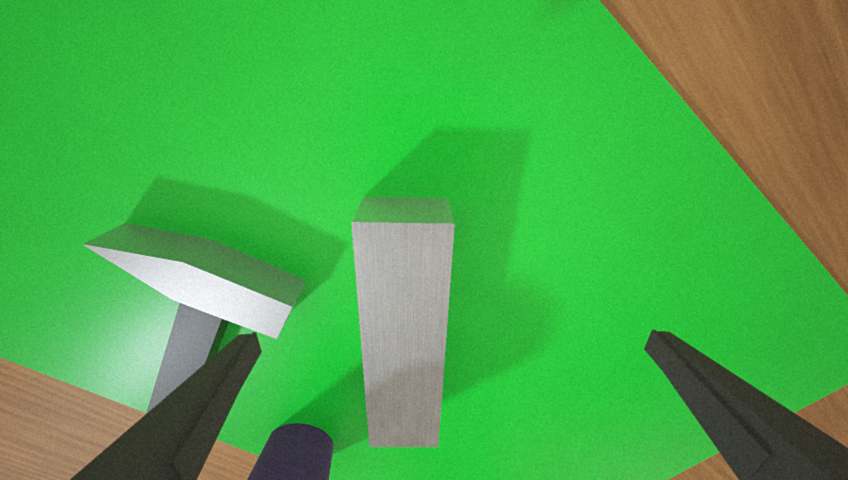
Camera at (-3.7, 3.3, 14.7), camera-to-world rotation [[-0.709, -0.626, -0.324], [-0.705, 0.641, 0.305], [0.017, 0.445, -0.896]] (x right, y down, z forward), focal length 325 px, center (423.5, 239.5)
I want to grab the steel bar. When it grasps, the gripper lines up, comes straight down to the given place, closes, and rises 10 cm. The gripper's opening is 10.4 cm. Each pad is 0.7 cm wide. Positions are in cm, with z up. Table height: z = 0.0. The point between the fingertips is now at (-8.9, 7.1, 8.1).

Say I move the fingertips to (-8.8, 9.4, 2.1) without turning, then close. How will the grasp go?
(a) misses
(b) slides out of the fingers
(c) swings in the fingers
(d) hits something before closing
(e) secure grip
c
